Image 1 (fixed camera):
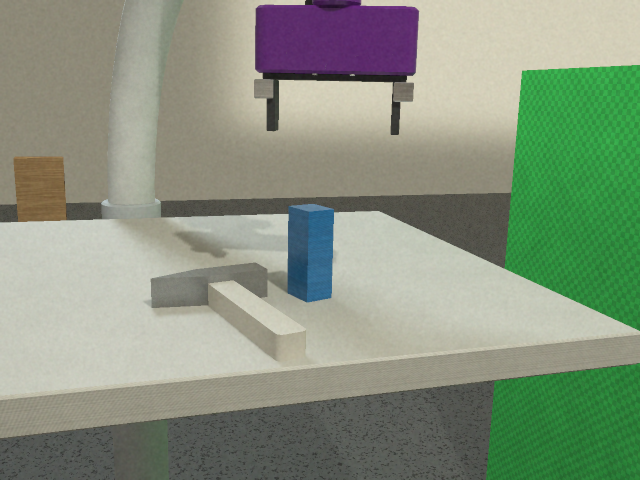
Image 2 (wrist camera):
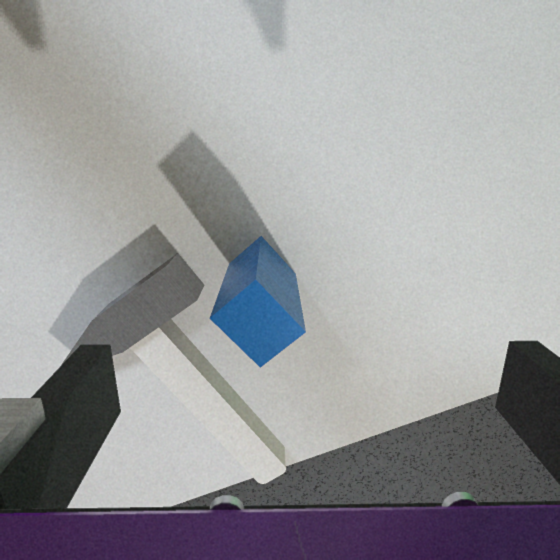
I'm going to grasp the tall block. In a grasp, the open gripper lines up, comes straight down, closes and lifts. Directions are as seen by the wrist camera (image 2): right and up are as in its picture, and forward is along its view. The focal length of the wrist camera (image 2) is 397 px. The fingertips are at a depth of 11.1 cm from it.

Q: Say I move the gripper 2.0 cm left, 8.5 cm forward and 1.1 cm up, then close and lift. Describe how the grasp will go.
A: It's held firmly, and lifts cleanly.

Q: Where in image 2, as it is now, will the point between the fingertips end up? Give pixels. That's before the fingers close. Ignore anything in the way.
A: (257, 311)
